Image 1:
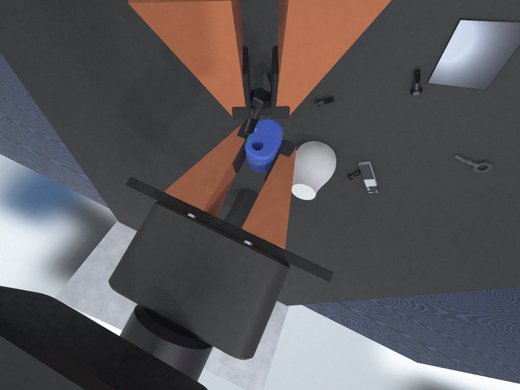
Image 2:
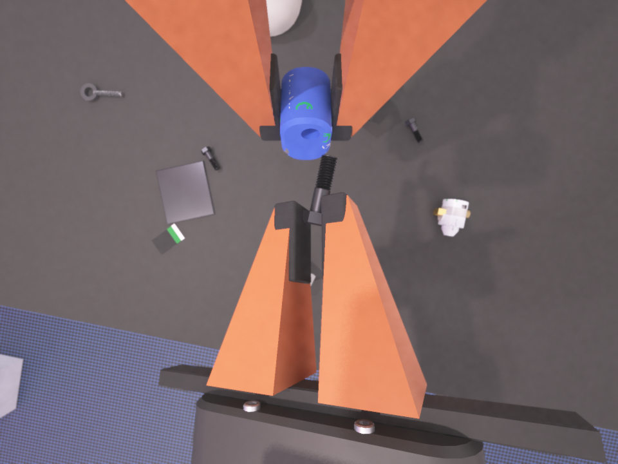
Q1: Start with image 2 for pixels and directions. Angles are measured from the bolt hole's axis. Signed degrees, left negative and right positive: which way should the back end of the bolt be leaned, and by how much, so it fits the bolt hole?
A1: +13°
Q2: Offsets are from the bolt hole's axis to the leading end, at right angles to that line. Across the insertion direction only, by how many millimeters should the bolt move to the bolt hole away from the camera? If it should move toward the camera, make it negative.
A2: -2.9 mm
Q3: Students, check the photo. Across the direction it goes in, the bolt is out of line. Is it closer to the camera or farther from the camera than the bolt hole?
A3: Farther
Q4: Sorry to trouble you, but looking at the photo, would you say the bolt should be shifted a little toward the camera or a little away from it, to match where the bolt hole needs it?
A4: toward
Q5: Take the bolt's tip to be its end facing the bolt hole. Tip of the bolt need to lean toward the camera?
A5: No
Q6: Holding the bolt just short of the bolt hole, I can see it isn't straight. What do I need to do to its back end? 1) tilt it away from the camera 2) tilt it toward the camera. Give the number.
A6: 2
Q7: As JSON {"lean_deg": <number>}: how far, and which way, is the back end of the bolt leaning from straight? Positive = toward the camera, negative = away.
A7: {"lean_deg": -18}
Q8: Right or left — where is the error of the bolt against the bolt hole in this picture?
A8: Right
